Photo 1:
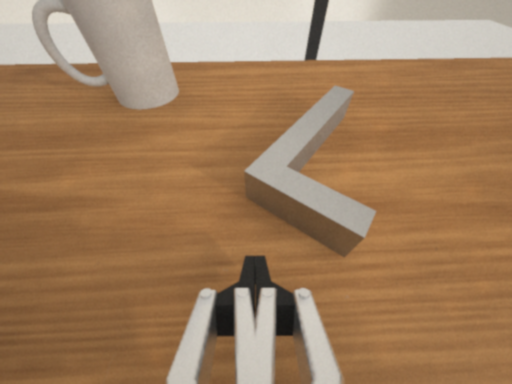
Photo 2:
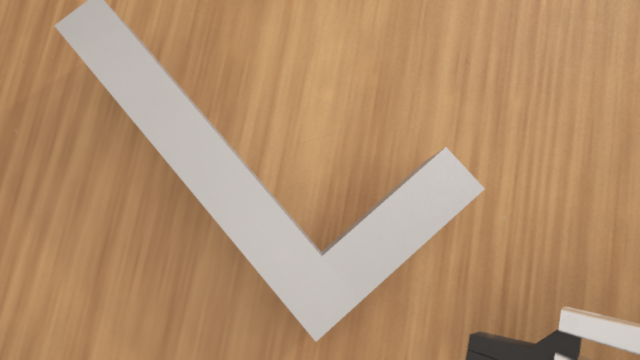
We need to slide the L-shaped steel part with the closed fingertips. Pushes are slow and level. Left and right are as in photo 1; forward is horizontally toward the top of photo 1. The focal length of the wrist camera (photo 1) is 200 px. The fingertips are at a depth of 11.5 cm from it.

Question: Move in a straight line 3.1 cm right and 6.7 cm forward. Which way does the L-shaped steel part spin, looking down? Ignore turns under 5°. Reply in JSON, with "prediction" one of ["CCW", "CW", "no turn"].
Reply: {"prediction": "no turn"}

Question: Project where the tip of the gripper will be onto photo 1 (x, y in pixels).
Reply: [294, 180]

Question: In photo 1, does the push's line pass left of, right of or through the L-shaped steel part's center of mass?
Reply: Through it

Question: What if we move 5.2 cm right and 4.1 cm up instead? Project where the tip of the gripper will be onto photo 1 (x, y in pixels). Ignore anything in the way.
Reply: [381, 237]

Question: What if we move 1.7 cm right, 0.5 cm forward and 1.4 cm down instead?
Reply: [280, 265]
